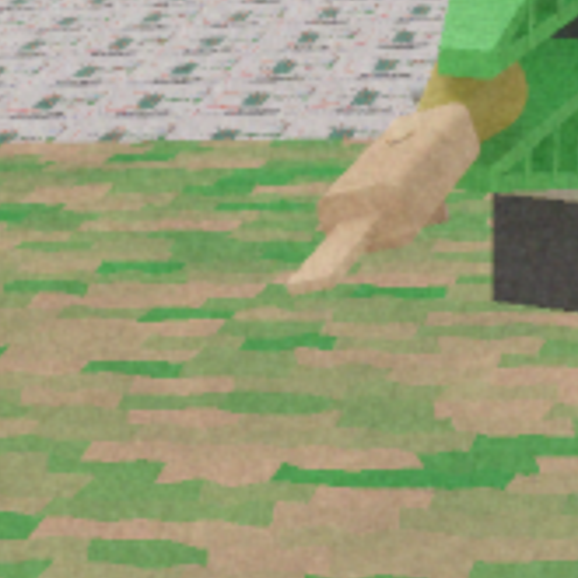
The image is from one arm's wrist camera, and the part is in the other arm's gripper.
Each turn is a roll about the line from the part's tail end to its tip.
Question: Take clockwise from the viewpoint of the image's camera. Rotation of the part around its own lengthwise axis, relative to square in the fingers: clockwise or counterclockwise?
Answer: counterclockwise
